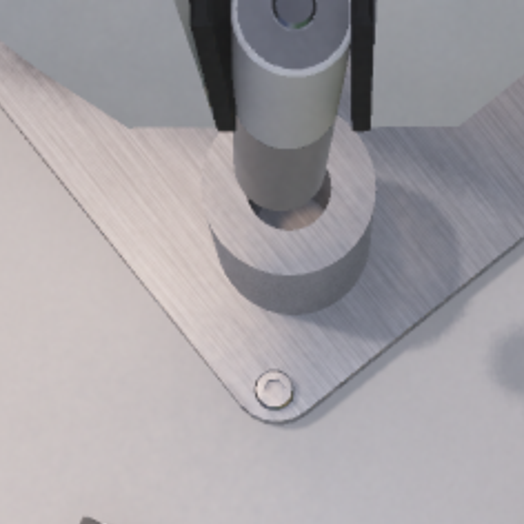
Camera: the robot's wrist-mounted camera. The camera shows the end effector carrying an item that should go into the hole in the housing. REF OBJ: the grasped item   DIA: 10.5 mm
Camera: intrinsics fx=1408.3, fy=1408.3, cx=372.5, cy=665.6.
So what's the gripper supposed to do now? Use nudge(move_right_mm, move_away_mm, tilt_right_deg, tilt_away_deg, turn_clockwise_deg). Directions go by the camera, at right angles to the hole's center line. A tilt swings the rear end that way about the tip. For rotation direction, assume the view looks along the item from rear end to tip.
nudge(0.8, 7.9, -3, 2, 0)
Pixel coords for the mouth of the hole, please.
[288, 187]
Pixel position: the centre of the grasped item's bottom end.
[279, 165]
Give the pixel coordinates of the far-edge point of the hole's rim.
[284, 144]
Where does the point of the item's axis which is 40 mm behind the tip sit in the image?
[292, 29]
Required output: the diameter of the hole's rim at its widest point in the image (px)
87 px
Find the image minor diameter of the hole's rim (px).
85 px
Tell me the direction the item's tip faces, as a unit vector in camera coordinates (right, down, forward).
[-0.09, -0.06, 0.99]
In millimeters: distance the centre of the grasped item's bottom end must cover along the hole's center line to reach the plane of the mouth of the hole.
33.1 mm
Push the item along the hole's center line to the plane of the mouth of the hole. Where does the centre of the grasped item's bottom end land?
[288, 245]
